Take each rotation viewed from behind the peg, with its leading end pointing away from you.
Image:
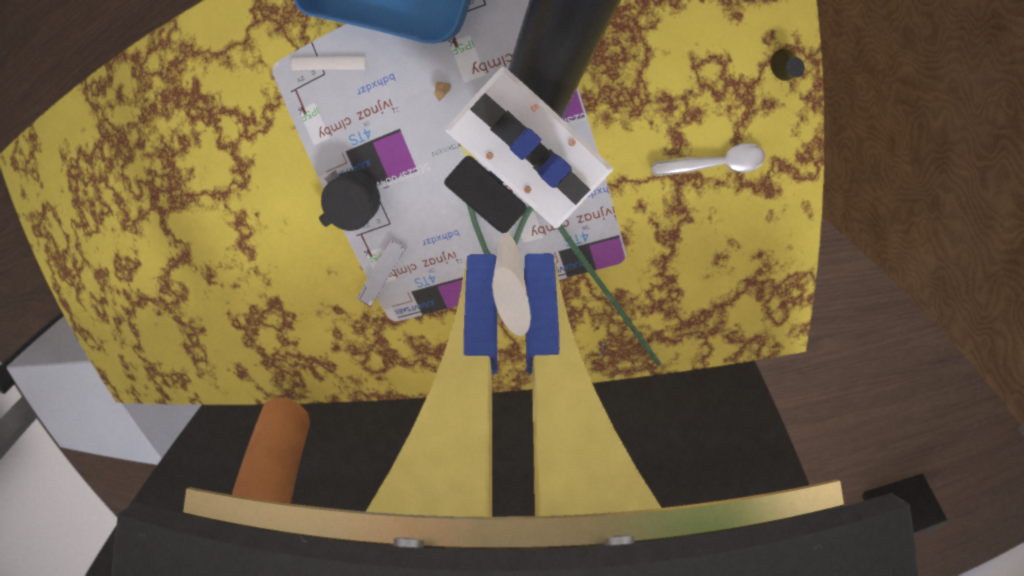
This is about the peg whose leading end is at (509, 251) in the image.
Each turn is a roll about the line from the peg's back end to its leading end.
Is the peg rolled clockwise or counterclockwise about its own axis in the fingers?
Counterclockwise

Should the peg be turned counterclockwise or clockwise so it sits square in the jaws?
Clockwise
